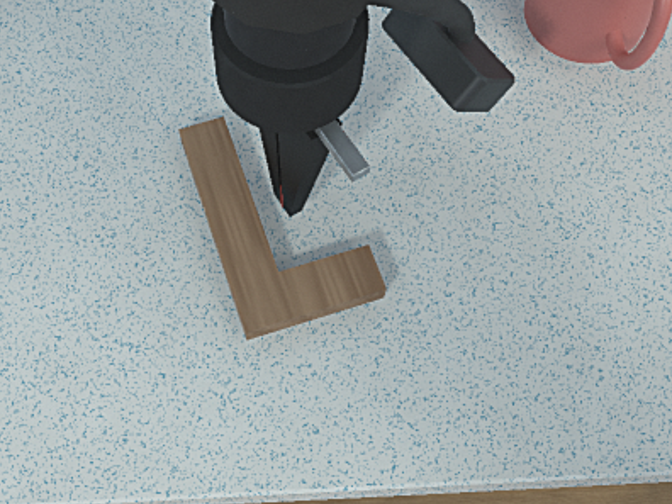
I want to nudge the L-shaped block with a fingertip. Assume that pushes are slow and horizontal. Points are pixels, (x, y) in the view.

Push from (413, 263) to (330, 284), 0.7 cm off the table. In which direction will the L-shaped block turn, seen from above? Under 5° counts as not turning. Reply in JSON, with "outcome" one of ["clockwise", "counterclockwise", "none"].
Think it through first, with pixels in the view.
In the view, it goes mostly left.
The center of mass is at (261, 241).
The push's line passes below the center of mass.
Pushing left, below the center of mass, turns it clockwise.
Answer: {"outcome": "clockwise"}
